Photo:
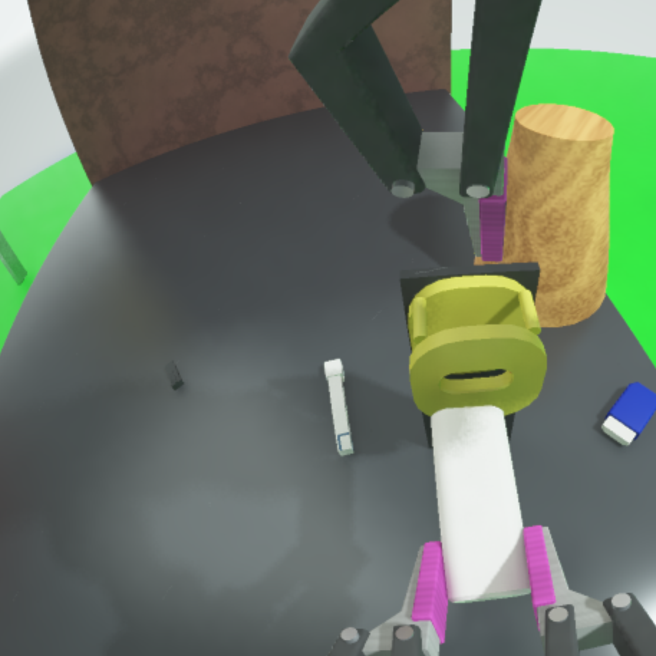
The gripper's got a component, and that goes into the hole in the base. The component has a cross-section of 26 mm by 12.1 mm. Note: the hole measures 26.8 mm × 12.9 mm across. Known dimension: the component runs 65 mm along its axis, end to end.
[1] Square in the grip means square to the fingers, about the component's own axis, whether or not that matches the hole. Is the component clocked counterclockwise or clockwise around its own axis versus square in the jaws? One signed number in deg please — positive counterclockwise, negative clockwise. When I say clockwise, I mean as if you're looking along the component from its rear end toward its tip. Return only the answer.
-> -13
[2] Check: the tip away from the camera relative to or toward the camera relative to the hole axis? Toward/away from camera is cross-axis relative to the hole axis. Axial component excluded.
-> away
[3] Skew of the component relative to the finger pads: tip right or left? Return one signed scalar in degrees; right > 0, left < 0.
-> 0
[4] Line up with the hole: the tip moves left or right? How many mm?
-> right, 5.0 mm
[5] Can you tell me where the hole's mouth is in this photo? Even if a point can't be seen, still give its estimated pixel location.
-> (476, 381)
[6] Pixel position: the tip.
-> (466, 413)
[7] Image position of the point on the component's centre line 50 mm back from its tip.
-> (484, 551)
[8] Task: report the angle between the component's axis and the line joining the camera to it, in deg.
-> 61°
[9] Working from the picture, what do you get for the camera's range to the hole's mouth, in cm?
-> 15.9 cm
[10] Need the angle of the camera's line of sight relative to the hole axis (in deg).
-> 57°
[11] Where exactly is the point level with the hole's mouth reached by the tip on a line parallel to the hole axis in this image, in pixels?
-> (463, 386)
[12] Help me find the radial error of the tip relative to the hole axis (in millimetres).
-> 5.4 mm
